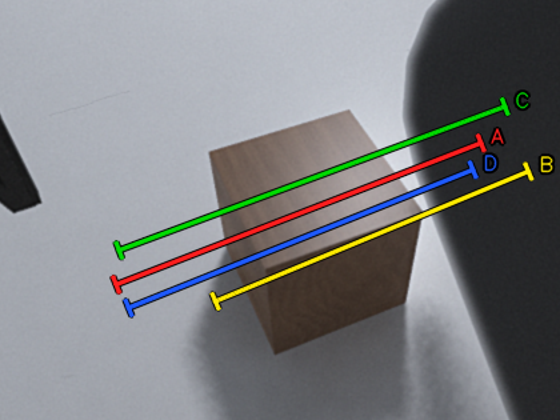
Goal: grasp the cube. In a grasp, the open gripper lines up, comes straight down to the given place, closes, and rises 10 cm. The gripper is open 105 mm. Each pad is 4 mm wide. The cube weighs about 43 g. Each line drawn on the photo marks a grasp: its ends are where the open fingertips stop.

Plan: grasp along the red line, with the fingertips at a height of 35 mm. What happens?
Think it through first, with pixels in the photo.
Open fingertips: (116, 284) and (480, 143)
Way in: clear.
The fingers overlap it by 7 mm from their tips.
Width at the pads: 41 mm
Once gripped, the pads press on it head-on.
Weight: about 43 g
Center of mass: (312, 231), 4 mm horizontally from the middle of where it's gripped
The pads can hold that.
Answer: It's held firmly, and lifts cleanly.
